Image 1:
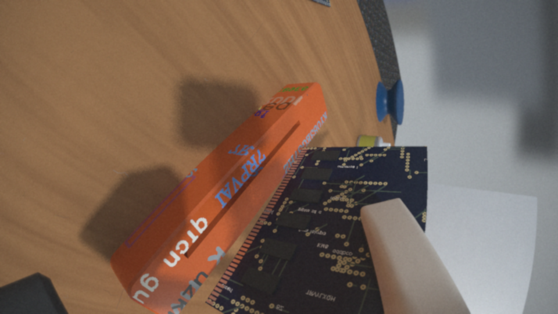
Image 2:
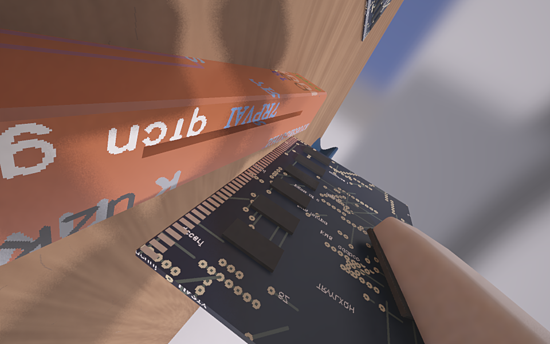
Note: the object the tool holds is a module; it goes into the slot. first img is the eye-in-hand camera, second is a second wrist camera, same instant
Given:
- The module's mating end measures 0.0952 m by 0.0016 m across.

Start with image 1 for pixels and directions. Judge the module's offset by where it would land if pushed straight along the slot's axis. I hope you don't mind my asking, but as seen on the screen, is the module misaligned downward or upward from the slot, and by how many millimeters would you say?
Downward, 14.8 mm
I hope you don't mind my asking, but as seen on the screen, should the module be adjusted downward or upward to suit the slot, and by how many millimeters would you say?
Upward, 14.8 mm
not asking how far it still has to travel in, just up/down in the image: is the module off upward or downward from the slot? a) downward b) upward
a
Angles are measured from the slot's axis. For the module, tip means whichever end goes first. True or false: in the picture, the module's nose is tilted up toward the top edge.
False
